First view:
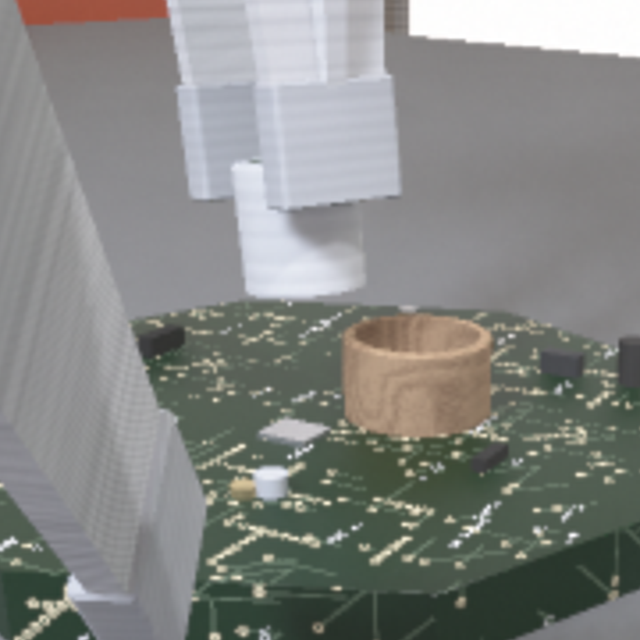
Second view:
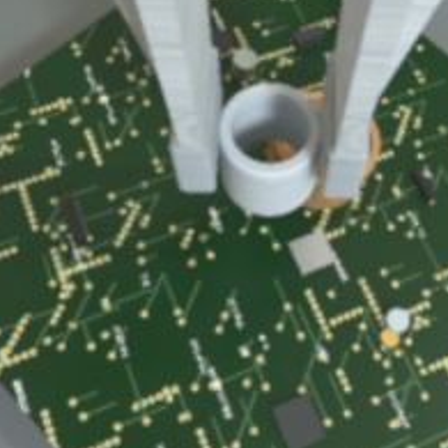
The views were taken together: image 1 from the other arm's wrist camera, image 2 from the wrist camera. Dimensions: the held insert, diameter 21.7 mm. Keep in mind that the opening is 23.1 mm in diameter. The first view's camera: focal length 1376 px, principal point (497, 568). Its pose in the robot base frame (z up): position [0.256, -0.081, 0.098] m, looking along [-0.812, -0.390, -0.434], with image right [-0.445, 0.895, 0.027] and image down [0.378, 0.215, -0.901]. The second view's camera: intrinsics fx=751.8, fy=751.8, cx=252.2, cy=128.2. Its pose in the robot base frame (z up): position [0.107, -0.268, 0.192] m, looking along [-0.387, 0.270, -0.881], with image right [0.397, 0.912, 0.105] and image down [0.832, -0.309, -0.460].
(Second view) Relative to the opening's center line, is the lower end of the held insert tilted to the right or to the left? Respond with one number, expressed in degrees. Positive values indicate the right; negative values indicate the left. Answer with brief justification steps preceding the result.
Lower end at (269, 171)
20 mm back along its center line: (270, 132)
If it were straight, that would be at (281, 131)
The difference has a component of 10.1 px to the left
At about 4.81 px/mm, that's 10.1 / 4.81 = 2.1 mm
Its top leans asin(2.1 / 20) = 6° that way, so its lower end points to the right
So: 6

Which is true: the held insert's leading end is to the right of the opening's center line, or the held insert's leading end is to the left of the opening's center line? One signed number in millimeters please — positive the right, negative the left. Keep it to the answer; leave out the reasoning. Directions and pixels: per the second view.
-10.2

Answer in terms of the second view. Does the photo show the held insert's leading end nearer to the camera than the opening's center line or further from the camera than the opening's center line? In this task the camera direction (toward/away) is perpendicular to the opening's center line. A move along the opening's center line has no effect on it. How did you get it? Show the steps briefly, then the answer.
The second view: lower end at (269, 171), opening at (327, 137)
The first view: lower end at (306, 286), opening at (417, 334)
Let g be the gap along the axis, d the offset away from the second view's camera, and s the offset to the right in the second view
s ≈ -10.2 mm
In the second view it looks -12.6 mm out along the axis: 0.49 g + 0.87 d + 0.05 s = -12.6
In the first view it looks 8.3 mm out along the axis: 0.96 g + 0.08 d - 0.27 s = 8.3
Solving: g = 7.3 mm, d = -18.0 mm
So: Nearer
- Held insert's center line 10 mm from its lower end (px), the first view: (300, 230)
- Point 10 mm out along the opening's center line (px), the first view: (417, 279)
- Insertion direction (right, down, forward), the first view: [-0.03, 0.90, 0.43]
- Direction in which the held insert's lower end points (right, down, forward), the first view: [0.05, 0.93, 0.36]
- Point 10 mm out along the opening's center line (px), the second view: (335, 118)
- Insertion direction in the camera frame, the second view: [-0.11, 0.46, 0.88]
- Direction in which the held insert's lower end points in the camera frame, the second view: [0.01, 0.46, 0.89]
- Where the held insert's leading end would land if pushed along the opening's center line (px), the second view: (265, 183)
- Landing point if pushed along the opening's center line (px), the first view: (307, 326)

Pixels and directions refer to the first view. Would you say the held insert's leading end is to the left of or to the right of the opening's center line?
Left

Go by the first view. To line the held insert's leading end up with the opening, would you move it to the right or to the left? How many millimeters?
20.0 mm right
